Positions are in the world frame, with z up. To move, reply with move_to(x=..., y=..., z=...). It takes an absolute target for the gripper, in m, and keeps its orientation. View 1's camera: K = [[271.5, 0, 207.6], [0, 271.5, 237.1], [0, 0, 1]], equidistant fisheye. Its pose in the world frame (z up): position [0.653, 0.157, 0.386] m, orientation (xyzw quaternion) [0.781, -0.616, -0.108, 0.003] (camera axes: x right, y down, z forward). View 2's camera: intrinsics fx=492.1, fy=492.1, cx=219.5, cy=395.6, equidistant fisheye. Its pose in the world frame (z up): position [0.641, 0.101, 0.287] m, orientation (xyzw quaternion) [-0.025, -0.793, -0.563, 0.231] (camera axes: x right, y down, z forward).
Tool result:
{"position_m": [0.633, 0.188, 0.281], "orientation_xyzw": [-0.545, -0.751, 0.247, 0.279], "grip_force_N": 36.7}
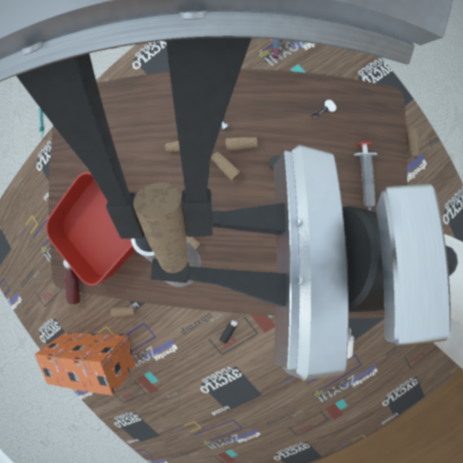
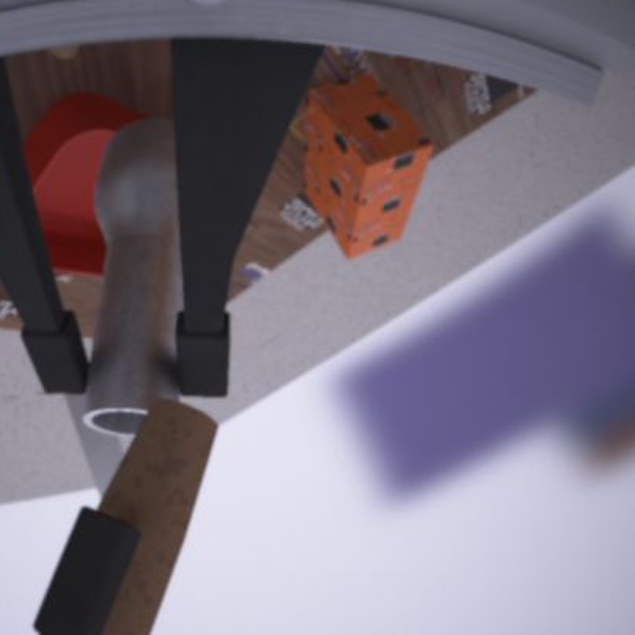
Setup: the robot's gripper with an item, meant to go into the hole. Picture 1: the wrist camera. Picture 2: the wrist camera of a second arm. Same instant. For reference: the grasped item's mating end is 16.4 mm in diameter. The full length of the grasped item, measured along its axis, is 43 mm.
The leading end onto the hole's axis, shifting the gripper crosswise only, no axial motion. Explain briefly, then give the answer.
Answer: Now at [0.633, 0.188, 0.281]
Move by [0.008, 0.016, -0.004]
x: 0.633 + 0.008 = 0.641
y: 0.188 + 0.016 = 0.204
z: 0.281 - 0.004 = 0.277
Answer: move_to(x=0.641, y=0.204, z=0.277)
